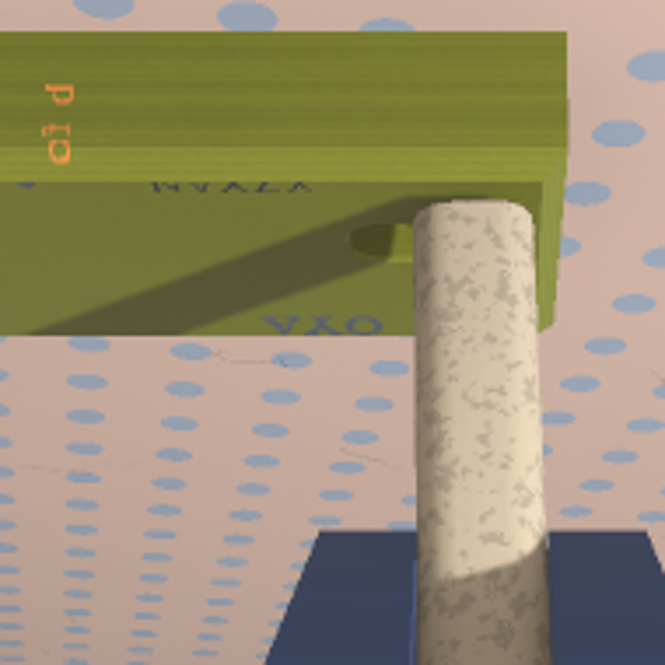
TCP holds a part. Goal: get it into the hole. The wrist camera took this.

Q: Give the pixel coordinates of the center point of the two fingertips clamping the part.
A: [483, 568]
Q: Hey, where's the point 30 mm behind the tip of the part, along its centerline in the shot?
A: [482, 593]
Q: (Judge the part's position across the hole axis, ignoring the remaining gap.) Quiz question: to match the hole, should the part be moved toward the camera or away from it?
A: Away from it
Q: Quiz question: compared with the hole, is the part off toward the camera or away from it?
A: Toward it
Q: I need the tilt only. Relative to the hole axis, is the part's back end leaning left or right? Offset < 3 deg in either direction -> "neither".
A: neither
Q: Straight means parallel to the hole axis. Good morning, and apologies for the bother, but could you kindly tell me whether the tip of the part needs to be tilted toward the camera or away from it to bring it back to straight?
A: Toward
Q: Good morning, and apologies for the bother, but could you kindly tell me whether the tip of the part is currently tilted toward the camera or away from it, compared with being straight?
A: Away
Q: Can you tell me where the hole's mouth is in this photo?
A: [407, 243]
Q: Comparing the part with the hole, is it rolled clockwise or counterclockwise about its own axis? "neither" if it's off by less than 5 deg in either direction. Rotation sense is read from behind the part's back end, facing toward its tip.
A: neither
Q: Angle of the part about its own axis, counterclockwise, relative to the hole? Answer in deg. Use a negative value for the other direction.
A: 0
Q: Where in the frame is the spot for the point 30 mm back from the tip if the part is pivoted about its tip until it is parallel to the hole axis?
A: [471, 611]
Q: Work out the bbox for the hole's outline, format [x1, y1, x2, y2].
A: [348, 225, 466, 260]
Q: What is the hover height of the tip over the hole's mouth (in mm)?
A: 1.4 mm
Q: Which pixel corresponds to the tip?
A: [472, 218]
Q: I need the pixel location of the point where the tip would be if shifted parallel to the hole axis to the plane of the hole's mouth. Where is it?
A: [472, 201]
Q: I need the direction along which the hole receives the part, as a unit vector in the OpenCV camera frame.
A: [0.00, -0.95, 0.32]
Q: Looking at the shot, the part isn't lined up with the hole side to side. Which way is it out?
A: Right
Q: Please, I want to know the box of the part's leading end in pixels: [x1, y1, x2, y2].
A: [419, 199, 525, 236]
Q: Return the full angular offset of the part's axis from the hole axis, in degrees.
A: 7 deg
